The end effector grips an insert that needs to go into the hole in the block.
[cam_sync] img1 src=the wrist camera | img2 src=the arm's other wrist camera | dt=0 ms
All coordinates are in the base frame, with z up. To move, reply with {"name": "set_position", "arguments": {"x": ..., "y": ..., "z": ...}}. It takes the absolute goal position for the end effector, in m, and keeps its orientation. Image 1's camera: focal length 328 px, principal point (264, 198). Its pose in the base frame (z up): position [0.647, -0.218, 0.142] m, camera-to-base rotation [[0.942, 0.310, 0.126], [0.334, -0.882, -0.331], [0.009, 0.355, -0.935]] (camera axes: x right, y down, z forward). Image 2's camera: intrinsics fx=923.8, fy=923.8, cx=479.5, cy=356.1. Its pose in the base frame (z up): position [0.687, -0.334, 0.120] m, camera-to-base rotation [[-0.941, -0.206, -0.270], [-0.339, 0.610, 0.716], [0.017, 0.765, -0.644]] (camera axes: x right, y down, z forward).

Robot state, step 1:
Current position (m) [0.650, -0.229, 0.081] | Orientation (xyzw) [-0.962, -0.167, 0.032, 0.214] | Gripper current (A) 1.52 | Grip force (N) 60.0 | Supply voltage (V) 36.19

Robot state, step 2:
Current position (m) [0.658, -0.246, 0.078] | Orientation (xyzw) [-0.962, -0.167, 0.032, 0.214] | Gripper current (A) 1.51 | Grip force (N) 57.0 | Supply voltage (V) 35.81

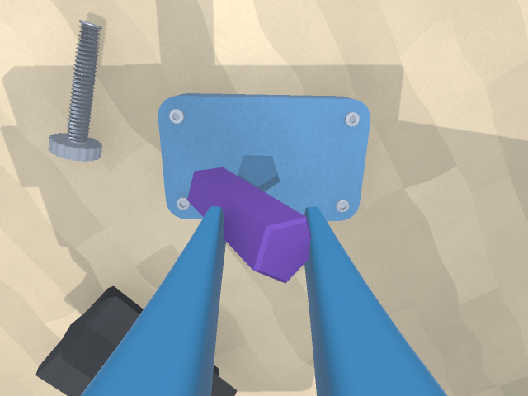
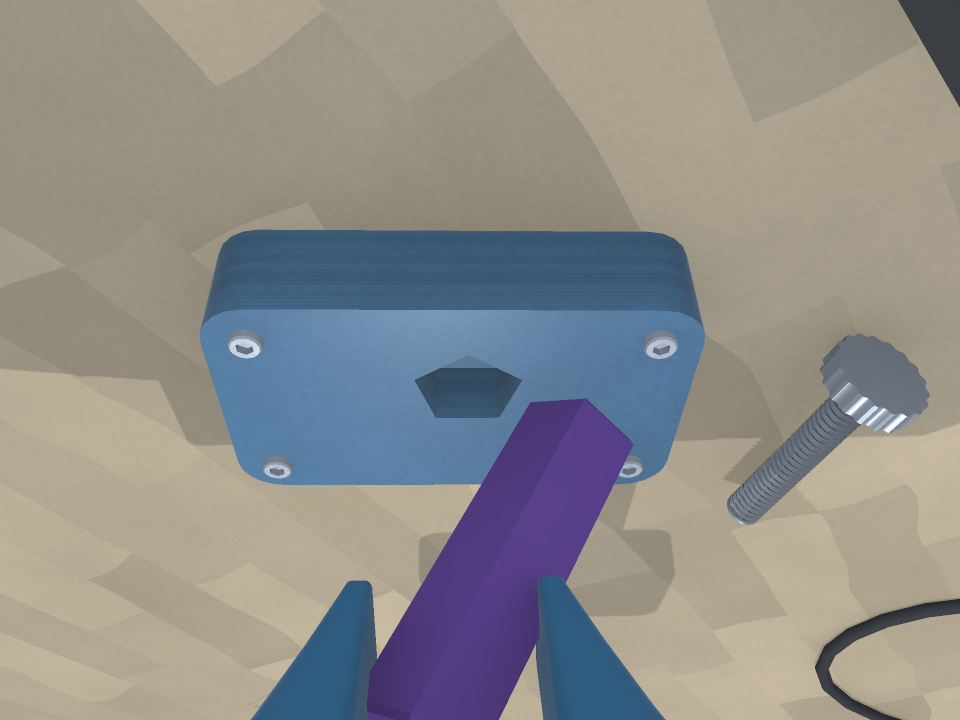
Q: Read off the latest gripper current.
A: 1.51 A
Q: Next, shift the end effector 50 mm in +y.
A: {"name": "set_position", "arguments": {"x": 0.658, "y": -0.196, "z": 0.078}}
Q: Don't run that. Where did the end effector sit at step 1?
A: [0.650, -0.229, 0.081]
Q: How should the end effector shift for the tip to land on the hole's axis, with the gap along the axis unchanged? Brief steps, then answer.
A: Now at [0.658, -0.246, 0.078]
Move by [0.012, 0.006, 0.000]
x: 0.658 + 0.012 = 0.670
y: -0.246 + 0.006 = -0.240
z: 0.078 + 0.000 = 0.078
Answer: {"name": "set_position", "arguments": {"x": 0.670, "y": -0.240, "z": 0.078}}
